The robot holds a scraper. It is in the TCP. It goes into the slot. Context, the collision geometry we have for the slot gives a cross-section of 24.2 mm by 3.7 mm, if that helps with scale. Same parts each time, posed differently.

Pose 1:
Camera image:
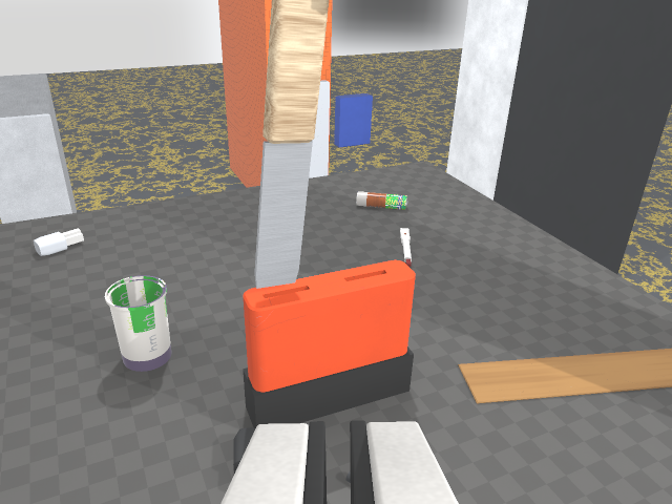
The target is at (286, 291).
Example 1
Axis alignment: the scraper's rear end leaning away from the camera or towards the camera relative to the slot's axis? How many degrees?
away, 2°
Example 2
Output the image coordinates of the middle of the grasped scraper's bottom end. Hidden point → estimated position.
(275, 285)
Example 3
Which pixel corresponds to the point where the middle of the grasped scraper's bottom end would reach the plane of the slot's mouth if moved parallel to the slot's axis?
(276, 293)
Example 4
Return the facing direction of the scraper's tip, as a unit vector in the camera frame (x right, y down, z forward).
[-0.12, 0.89, 0.45]

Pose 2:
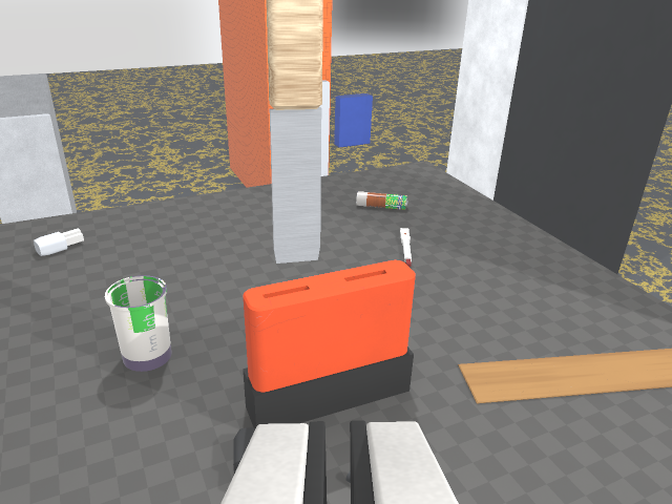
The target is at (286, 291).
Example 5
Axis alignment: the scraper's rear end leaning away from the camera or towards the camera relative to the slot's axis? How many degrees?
away, 5°
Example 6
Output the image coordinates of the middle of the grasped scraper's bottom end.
(297, 261)
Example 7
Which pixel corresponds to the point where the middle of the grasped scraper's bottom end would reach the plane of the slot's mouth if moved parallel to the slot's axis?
(297, 292)
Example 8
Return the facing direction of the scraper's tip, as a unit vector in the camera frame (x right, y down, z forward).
[-0.02, 0.91, 0.41]

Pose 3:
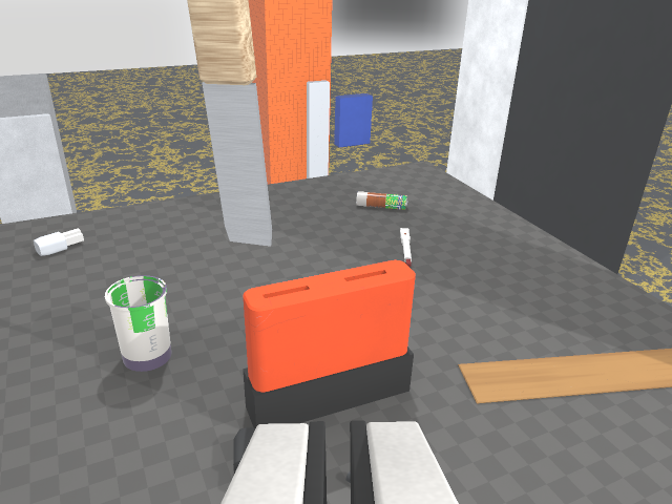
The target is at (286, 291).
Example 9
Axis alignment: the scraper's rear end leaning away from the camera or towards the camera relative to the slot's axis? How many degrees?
towards, 1°
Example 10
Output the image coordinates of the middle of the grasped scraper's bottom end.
(250, 243)
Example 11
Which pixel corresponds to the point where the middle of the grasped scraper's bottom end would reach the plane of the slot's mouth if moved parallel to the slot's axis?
(253, 300)
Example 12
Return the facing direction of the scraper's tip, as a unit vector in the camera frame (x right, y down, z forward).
[0.04, 0.86, 0.51]

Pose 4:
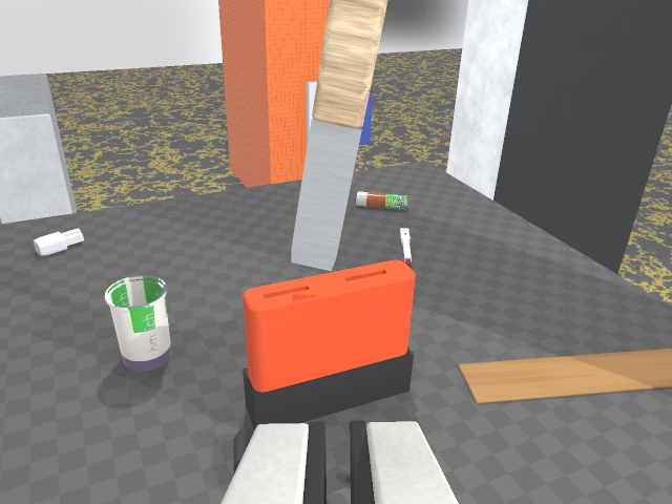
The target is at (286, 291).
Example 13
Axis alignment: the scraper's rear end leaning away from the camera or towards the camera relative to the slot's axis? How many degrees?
0°
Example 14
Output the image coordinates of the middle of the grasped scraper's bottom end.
(311, 266)
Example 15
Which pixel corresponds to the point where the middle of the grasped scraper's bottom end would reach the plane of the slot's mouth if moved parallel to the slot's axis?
(311, 287)
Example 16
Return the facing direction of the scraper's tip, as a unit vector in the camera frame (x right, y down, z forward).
[-0.17, 0.86, 0.47]

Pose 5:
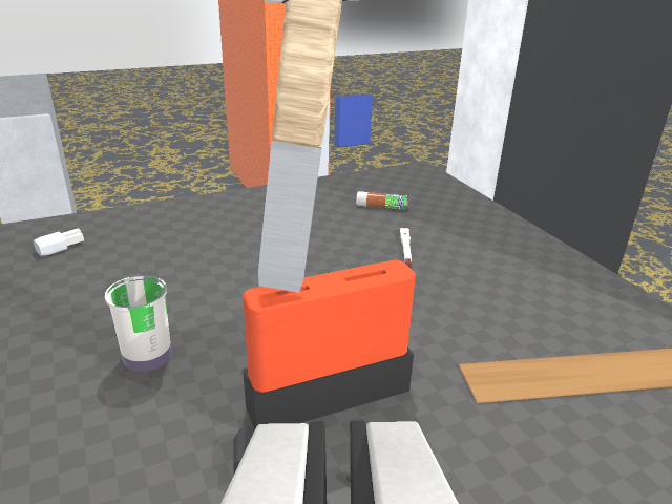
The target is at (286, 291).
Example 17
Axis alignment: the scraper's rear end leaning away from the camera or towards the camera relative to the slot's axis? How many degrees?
away, 6°
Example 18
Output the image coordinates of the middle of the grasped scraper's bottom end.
(279, 288)
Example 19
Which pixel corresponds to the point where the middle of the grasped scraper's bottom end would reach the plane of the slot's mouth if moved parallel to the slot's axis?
(279, 293)
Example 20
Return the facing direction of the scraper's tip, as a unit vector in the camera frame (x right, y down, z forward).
[-0.15, 0.91, 0.38]

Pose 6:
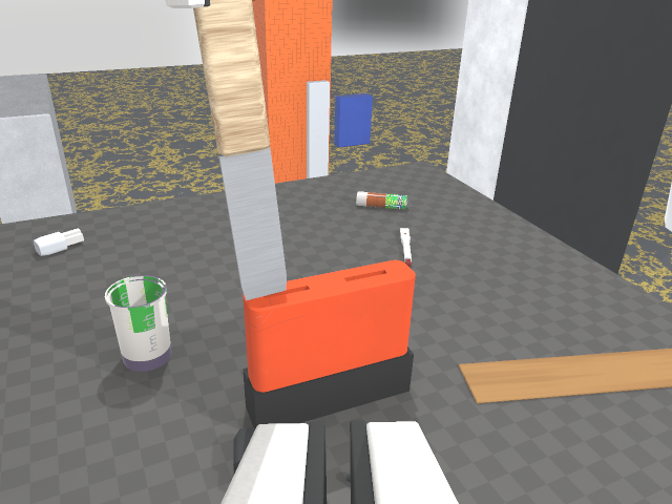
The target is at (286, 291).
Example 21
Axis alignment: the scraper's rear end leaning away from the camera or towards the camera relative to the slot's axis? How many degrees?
away, 3°
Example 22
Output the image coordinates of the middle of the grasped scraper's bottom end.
(266, 294)
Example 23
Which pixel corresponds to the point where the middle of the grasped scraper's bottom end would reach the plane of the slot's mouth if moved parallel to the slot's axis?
(266, 296)
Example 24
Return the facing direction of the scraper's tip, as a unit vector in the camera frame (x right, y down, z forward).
[0.07, 0.89, 0.46]

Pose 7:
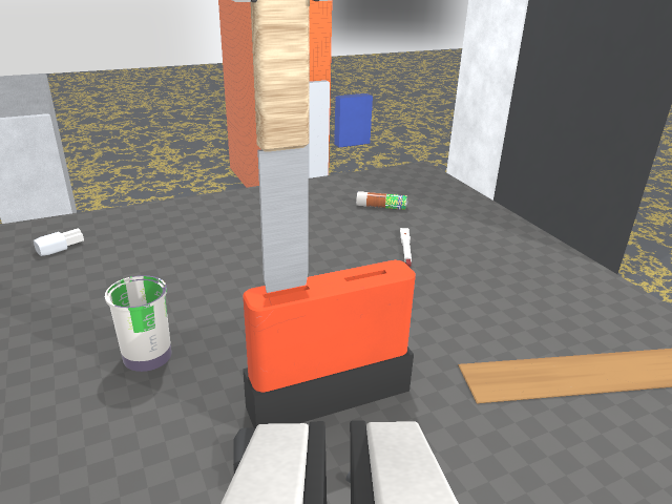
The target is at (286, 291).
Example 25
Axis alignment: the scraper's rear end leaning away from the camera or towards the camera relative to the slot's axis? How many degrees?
0°
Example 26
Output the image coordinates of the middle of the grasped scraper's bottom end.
(286, 288)
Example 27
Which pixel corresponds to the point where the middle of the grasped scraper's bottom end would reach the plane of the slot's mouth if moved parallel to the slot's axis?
(286, 291)
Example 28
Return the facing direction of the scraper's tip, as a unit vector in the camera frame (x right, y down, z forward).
[-0.03, 0.87, 0.49]

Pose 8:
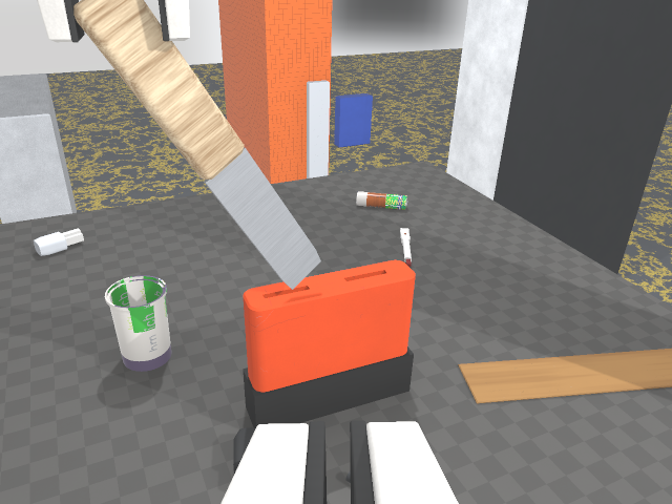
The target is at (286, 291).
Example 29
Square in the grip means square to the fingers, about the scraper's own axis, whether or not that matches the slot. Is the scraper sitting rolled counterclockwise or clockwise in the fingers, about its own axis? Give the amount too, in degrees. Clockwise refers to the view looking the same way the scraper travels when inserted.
counterclockwise, 26°
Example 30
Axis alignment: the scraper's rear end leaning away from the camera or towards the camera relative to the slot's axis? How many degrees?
towards, 12°
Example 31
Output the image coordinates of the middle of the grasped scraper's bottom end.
(306, 274)
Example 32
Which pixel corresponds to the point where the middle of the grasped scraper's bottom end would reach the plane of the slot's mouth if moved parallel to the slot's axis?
(306, 289)
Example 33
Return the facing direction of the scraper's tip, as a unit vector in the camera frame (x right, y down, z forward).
[0.44, 0.66, 0.61]
